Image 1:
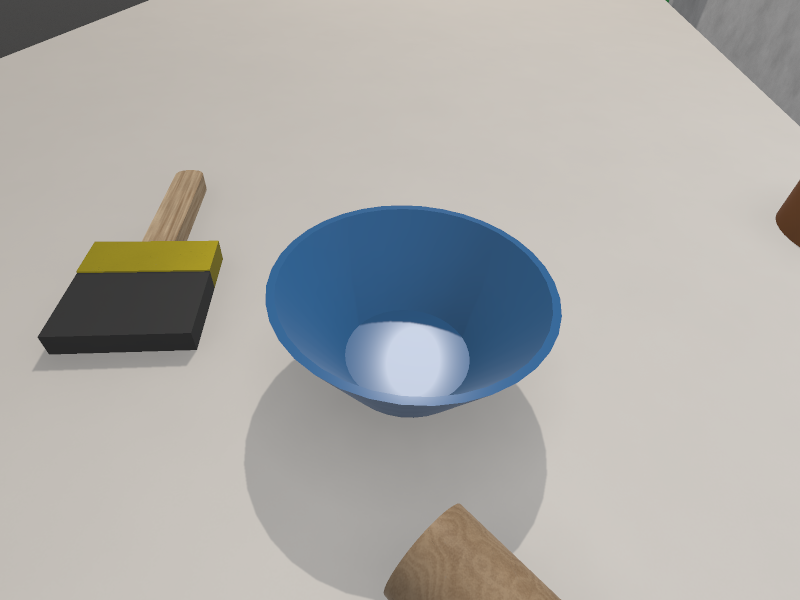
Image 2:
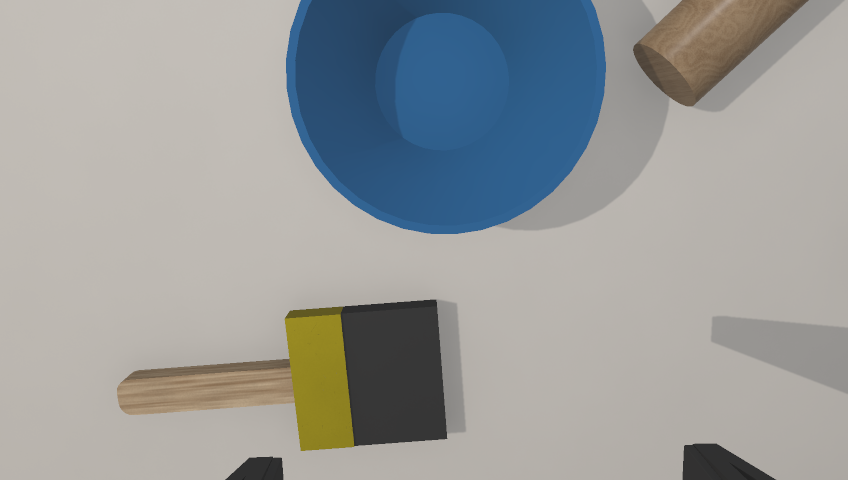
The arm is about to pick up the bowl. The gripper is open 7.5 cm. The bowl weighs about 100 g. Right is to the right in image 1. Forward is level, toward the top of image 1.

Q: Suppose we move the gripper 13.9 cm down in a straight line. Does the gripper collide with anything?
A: No.
